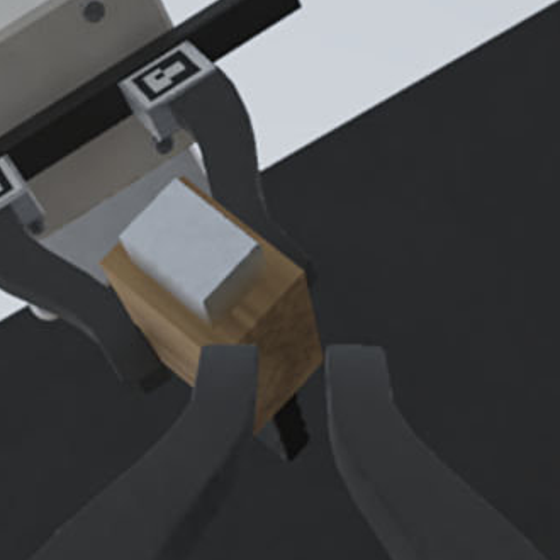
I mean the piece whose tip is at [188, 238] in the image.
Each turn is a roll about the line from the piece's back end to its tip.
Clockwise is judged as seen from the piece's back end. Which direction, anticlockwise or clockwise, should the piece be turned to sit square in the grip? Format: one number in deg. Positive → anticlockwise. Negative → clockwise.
15
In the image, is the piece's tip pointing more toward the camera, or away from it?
toward
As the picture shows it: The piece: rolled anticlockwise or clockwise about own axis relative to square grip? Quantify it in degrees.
anticlockwise, 15°
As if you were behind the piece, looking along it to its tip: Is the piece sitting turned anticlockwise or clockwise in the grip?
clockwise
